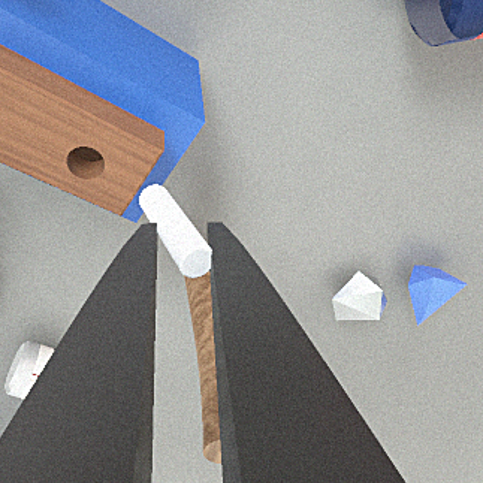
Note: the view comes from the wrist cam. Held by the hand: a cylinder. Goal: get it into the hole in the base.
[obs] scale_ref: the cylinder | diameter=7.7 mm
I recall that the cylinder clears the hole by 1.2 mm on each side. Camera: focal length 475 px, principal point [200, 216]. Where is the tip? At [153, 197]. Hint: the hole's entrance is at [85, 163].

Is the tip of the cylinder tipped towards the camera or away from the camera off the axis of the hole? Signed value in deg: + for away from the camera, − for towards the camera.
12
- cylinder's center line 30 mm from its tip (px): [195, 259]
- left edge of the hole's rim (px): [66, 159]
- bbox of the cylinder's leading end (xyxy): [140, 185, 166, 209]
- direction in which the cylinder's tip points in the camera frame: [-0.37, -0.46, 0.81]
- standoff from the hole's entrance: 9.5 mm
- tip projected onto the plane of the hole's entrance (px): [154, 177]
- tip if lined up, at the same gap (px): [80, 183]
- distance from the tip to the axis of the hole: 18.6 mm
